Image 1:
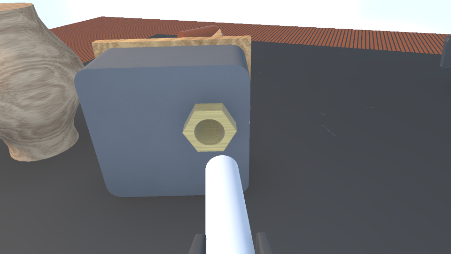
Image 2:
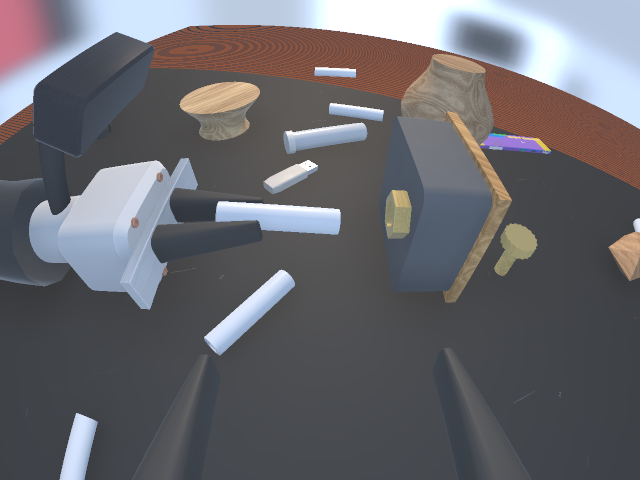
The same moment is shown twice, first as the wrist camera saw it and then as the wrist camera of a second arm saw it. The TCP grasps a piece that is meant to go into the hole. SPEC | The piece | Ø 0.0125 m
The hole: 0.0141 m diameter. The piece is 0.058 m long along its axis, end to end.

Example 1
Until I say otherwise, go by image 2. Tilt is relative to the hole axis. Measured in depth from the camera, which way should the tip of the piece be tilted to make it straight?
Toward the camera
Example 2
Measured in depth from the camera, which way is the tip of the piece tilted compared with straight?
Away from the camera
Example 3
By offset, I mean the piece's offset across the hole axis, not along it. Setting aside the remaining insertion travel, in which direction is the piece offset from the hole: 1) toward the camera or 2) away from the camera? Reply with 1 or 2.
1
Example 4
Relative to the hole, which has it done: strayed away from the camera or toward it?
toward
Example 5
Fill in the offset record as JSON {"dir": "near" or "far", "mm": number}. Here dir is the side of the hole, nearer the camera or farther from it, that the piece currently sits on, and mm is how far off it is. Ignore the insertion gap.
{"dir": "near", "mm": 4}
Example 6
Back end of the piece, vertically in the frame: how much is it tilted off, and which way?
3°, up
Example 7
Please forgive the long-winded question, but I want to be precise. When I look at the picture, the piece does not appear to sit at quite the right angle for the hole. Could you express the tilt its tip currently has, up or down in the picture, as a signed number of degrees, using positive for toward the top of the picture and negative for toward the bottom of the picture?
-3°
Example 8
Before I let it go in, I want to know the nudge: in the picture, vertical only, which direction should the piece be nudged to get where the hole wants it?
Up
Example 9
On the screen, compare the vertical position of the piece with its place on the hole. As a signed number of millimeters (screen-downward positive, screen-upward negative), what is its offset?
+4 mm
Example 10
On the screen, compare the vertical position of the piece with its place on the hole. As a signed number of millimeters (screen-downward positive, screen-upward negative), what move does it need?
-4 mm
